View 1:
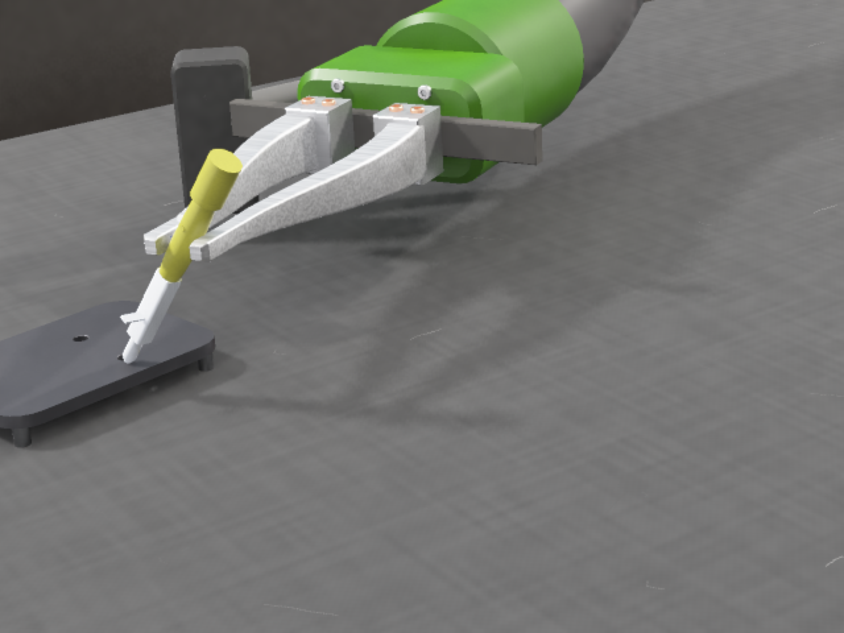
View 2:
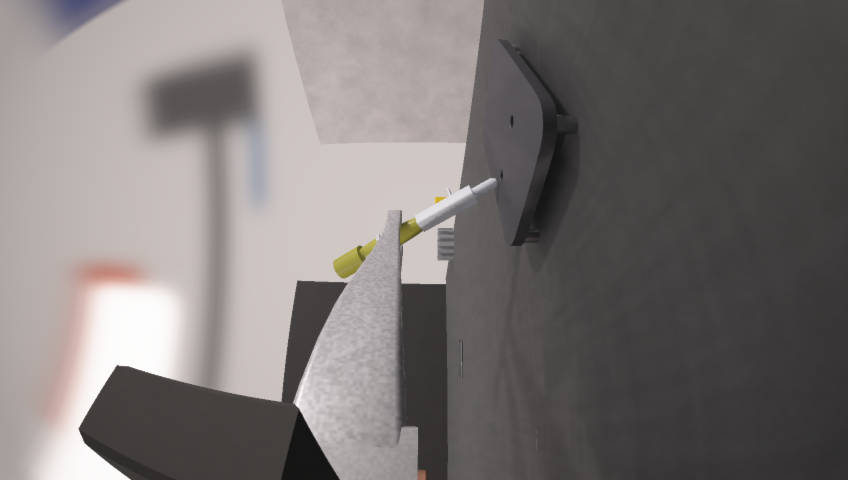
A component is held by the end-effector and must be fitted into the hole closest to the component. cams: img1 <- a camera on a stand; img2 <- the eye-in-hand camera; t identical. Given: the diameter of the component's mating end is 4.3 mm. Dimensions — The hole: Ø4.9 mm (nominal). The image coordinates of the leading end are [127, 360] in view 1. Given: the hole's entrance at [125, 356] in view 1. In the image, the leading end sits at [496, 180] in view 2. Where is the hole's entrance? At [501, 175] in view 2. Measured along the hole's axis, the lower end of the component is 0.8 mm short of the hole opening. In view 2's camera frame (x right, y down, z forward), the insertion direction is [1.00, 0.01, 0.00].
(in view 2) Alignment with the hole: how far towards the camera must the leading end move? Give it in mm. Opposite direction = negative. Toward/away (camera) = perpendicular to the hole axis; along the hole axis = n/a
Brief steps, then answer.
View 2: leading end at [496, 180], hole at [501, 175]
View 1: leading end at [127, 360], hole at [125, 356]
Let g be the gap along the axis, d the offset away from view 2's camera, and s the offset downward in view 2
s ≈ 2.2 mm
In view 2 it looks 1.8 mm out along the axis: 0.97 g + 0.23 d = 1.8
In view 1 it looks -1.2 mm out along the axis: 0.92 g - 0.37 d - 0.13 s = -1.2
Solving: g = 0.8 mm, d = 4.5 mm
Answer: +4.5
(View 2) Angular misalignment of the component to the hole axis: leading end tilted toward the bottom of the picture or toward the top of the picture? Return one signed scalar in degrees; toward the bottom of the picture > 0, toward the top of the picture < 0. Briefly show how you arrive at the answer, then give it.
Leading end at [496, 180]
50 mm back along its center line: [393, 238]
If it were straight, that would be at [371, 179]
The difference has a component of 61.5 px toward the bottom of the picture
At about 2.4 px/mm, that's 61.5 / 2.4 = 25.6 mm
Its back end leans asin(25.6 / 50) = 31° that way, so its leading end points toward the top of the picture
Answer: -31
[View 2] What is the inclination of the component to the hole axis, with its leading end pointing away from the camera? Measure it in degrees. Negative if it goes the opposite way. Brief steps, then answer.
If it were straight, the component would be seen about 78° from end-on
It's seen about 90° from end-on
Its back end leans 90 - 78 = 12° further from the camera, so its leading end points nearer to the camera
Answer: -12
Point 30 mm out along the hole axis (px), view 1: [112, 266]
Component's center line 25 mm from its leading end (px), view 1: [156, 302]
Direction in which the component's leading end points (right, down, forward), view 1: [-0.44, 0.70, 0.56]
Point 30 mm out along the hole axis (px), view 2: [423, 173]
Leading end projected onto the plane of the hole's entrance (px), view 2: [498, 181]
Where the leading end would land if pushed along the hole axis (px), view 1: [127, 363]
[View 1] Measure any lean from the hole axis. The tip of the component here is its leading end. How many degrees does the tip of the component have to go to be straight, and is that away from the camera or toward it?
22°, toward the camera
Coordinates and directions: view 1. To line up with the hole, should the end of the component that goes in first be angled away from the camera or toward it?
toward
